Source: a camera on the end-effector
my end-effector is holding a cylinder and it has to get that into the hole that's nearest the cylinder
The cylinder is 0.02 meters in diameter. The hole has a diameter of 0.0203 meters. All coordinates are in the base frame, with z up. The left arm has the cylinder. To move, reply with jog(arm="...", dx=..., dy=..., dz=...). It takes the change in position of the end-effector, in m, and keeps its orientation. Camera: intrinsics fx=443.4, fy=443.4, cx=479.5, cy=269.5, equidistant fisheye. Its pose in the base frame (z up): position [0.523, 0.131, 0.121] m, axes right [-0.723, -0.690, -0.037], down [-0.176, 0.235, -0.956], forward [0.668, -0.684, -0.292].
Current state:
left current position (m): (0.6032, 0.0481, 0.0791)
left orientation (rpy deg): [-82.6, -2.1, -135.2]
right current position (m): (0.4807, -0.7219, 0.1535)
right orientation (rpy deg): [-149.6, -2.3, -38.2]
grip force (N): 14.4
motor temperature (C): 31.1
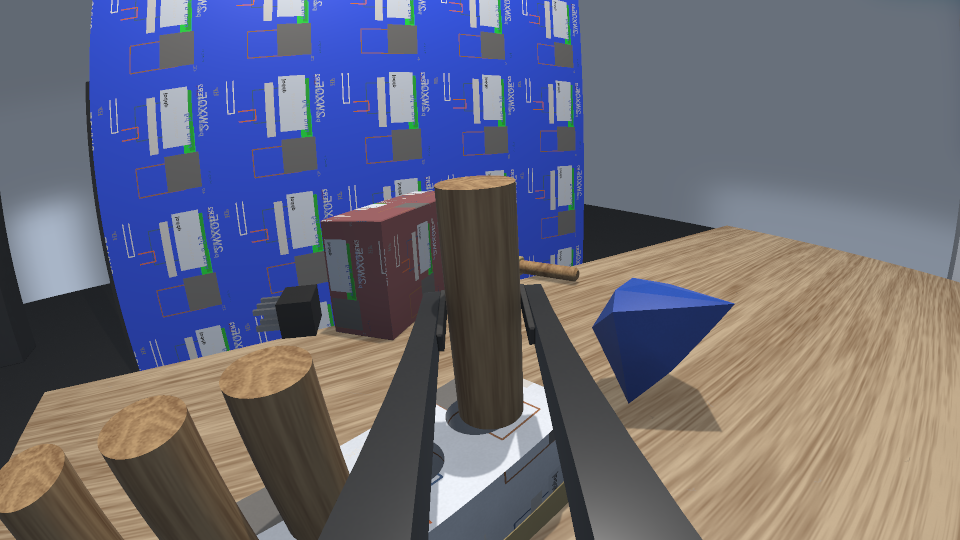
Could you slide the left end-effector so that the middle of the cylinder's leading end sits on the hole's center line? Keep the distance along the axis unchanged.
jog(arm="left", dx=0.0018, dy=0.0039, dz=-0.0003)
